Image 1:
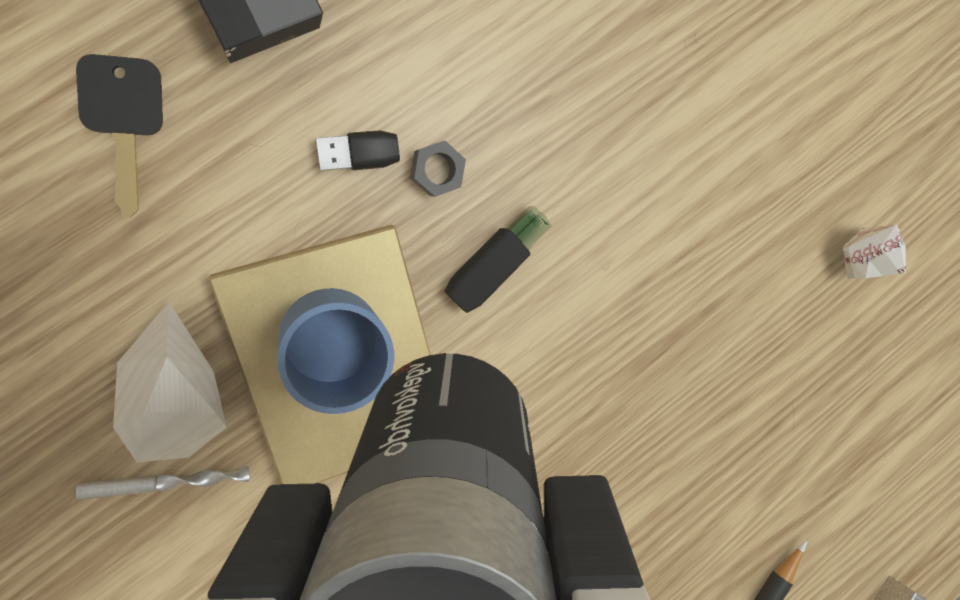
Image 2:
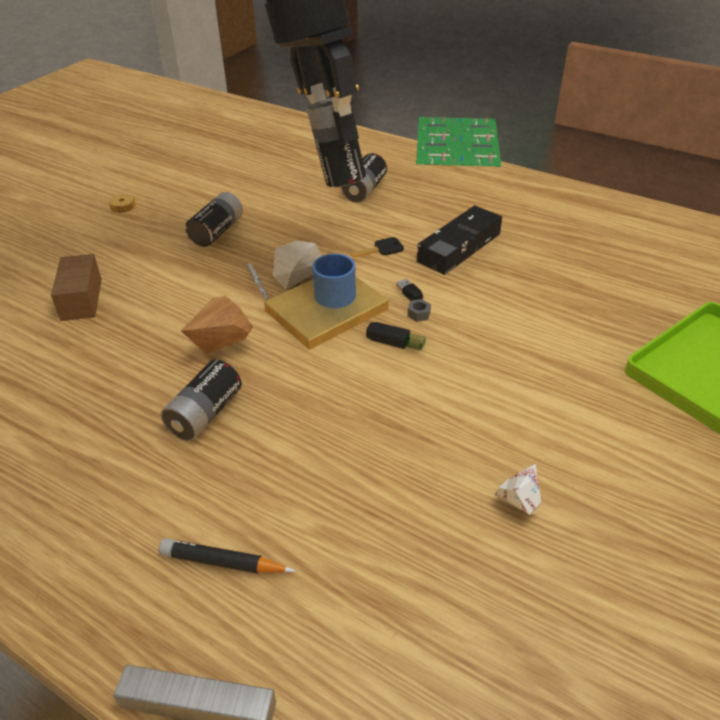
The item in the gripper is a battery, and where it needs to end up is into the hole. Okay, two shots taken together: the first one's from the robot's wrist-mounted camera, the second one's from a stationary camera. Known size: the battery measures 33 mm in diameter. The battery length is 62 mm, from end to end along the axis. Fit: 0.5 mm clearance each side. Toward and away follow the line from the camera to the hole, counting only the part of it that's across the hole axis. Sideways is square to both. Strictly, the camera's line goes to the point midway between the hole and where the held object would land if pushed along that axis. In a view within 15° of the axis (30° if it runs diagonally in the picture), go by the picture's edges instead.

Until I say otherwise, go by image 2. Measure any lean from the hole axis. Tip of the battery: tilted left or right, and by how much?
Right by 12°
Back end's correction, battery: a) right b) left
a
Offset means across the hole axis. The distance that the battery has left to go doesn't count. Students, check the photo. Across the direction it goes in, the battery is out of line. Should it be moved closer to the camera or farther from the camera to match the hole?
Farther
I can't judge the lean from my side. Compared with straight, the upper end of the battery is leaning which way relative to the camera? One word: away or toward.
away
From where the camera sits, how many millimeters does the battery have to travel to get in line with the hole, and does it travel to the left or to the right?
13 mm, to the left
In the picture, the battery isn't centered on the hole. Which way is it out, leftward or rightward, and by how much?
Rightward, 13 mm
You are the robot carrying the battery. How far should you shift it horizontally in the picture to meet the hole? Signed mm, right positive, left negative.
-13 mm
